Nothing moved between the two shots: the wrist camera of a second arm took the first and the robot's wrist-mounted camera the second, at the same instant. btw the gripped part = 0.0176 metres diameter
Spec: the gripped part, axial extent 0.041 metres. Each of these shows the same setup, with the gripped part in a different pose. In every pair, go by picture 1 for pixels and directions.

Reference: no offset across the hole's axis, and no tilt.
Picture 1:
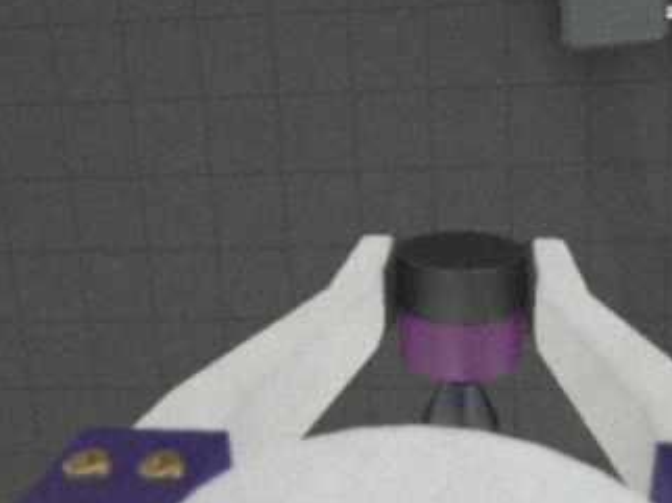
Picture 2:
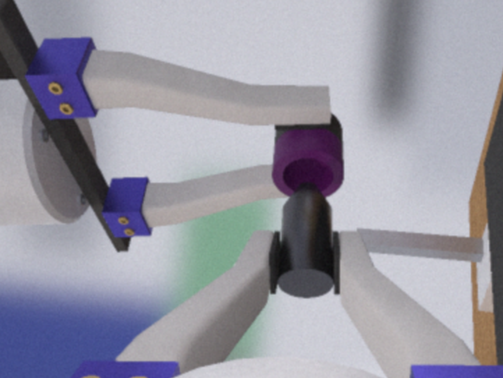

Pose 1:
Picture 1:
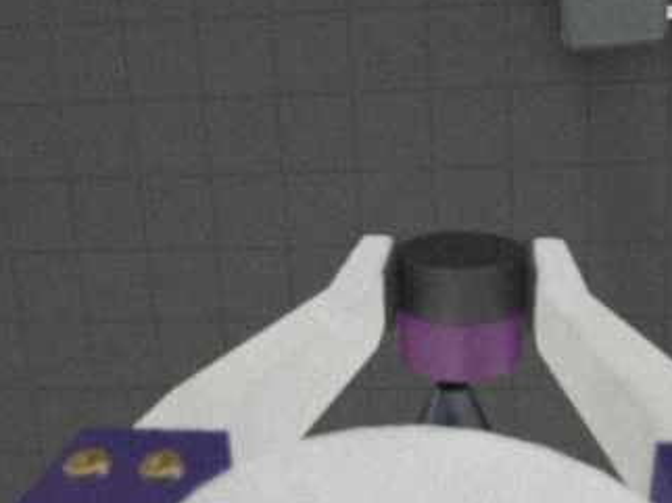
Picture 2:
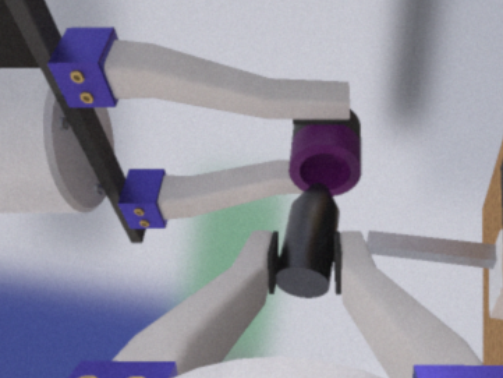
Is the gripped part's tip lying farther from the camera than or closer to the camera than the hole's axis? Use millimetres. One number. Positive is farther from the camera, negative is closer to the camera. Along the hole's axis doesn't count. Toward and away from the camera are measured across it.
-1.8

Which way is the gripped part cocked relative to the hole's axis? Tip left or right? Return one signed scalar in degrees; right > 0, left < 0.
0

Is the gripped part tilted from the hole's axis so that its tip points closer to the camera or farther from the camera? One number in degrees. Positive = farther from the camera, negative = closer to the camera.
5

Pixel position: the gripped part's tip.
x=452, y=385

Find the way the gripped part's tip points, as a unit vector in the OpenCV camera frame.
[0.01, -0.97, -0.25]

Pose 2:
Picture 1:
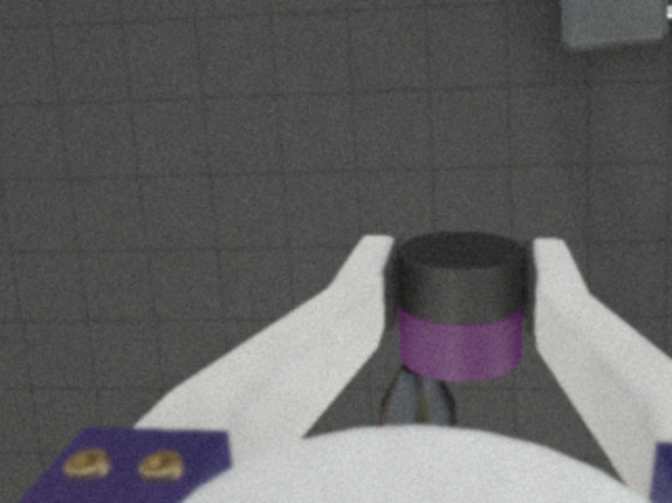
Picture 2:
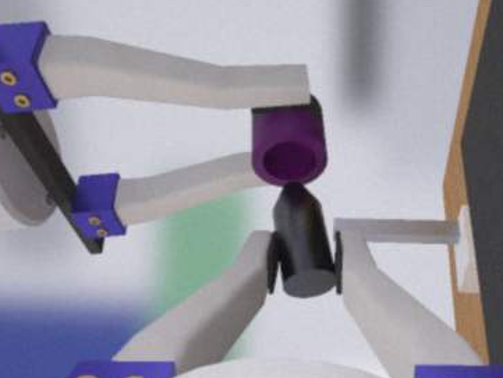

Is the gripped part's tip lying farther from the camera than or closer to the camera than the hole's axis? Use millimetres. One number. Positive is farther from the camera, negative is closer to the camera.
1.2

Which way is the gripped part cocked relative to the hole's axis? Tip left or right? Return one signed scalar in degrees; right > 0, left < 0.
1

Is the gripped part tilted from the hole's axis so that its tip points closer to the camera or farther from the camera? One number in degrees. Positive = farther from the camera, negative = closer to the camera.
-5

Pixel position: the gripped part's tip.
x=418, y=365

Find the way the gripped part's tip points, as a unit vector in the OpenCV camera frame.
[0.03, -0.91, -0.42]

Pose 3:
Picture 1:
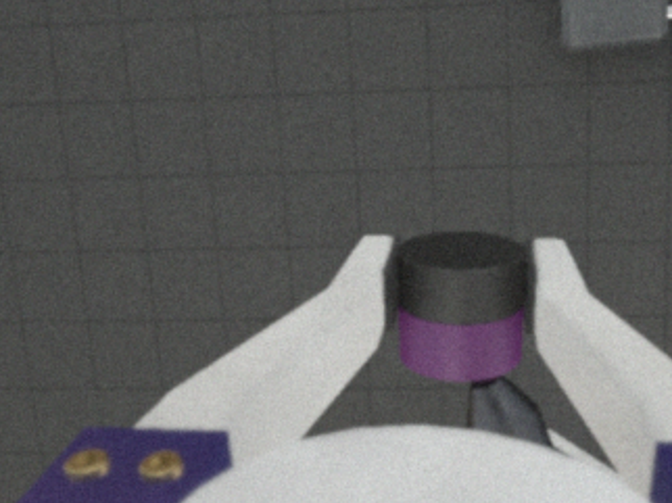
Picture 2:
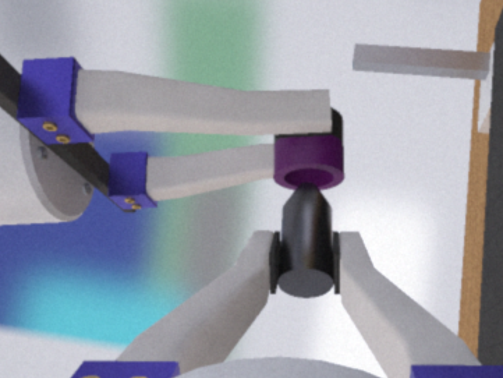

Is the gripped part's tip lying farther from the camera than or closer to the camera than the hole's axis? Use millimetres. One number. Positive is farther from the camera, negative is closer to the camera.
-0.4

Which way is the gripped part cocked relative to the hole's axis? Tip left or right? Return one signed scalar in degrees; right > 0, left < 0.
-21

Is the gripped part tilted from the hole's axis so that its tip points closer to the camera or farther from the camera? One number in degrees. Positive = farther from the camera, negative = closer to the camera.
1

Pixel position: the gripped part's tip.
x=486, y=380

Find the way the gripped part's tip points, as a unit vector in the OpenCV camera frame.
[-0.35, -0.89, -0.29]
